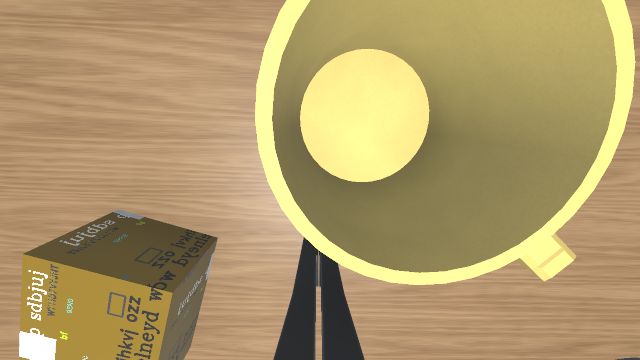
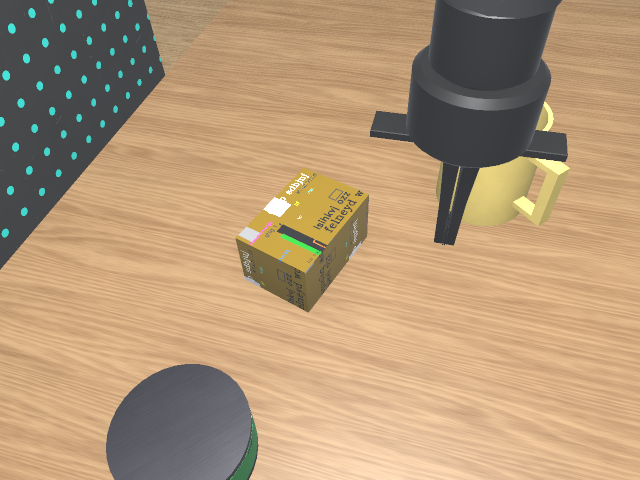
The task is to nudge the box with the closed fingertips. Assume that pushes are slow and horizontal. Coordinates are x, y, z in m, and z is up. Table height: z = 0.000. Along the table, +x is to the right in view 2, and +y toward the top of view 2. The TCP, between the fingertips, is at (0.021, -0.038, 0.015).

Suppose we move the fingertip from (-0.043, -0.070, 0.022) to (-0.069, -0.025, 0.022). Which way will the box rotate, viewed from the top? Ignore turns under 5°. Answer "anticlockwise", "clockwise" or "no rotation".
anticlockwise
